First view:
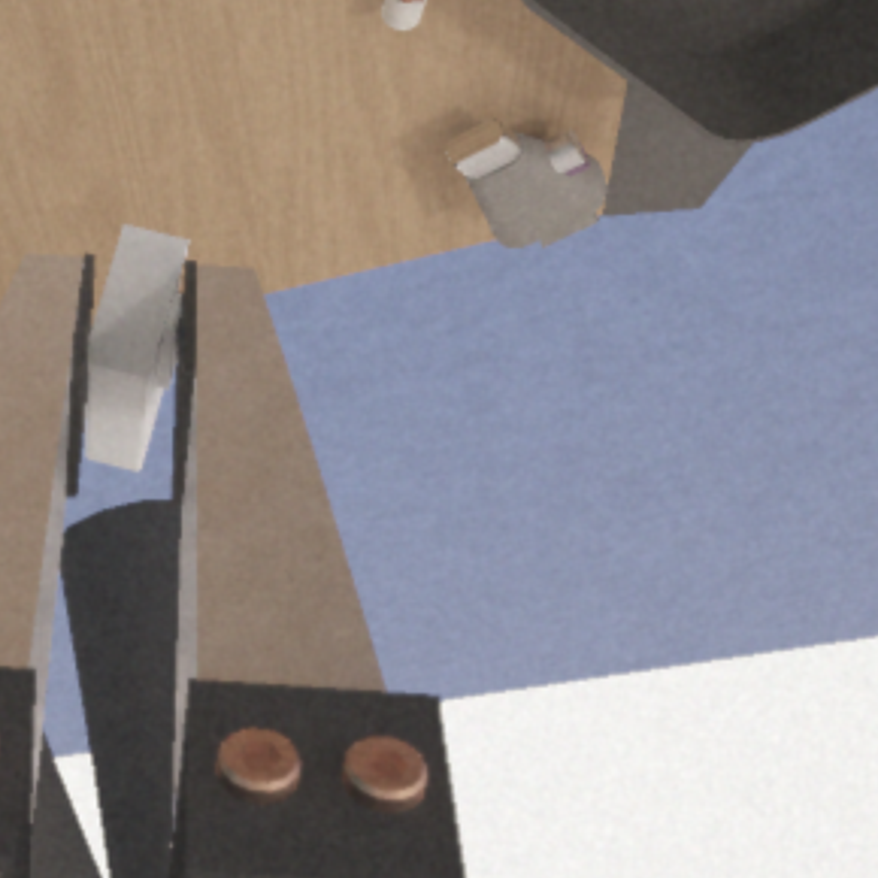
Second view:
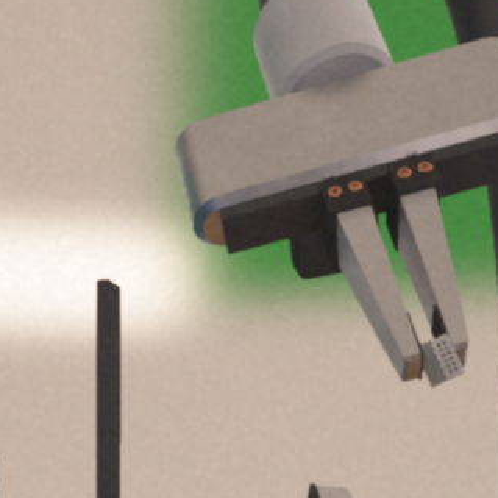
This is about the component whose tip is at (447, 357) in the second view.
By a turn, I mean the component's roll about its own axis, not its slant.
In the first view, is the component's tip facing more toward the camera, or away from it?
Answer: Away
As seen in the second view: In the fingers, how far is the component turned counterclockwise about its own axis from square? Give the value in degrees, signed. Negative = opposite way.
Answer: 11
